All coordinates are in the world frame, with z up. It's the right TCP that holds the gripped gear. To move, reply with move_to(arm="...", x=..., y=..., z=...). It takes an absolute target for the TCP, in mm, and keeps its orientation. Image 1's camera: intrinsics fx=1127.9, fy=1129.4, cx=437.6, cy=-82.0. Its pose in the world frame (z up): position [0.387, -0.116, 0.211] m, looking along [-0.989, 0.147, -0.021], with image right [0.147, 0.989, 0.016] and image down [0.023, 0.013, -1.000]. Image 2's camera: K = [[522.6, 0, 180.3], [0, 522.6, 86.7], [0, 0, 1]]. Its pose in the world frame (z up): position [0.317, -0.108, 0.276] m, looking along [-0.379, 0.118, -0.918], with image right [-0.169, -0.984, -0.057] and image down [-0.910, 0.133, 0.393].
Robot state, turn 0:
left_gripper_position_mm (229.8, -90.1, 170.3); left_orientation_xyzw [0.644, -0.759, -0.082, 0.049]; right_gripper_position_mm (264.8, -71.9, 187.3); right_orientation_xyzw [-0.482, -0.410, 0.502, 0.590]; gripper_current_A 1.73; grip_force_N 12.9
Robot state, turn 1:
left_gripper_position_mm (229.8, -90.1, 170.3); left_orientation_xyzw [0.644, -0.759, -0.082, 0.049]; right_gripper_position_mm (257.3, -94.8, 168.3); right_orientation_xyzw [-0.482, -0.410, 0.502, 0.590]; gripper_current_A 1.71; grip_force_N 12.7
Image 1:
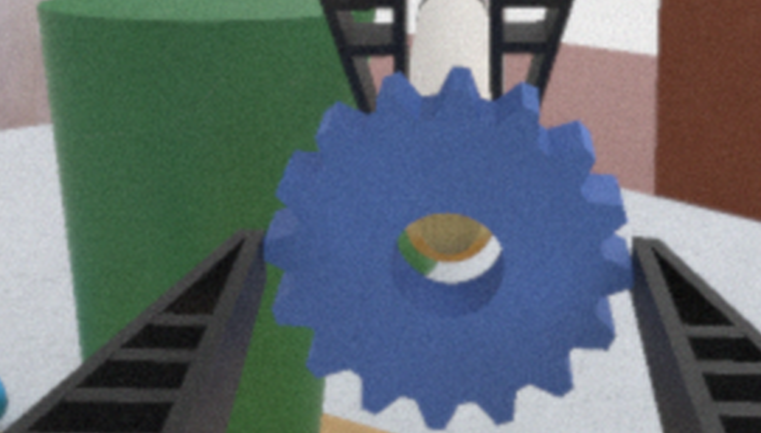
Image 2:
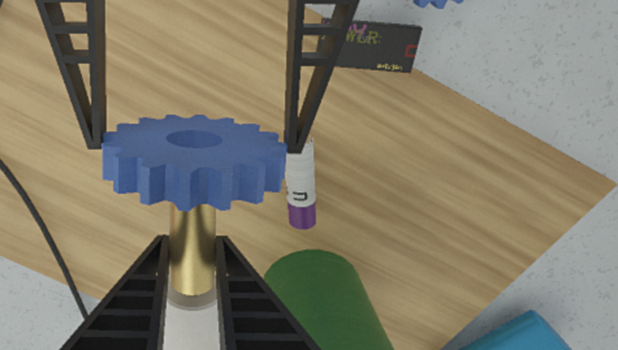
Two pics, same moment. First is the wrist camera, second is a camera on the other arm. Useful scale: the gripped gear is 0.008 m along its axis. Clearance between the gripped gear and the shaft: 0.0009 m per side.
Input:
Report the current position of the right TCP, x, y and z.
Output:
(257.3, -94.8, 168.3)
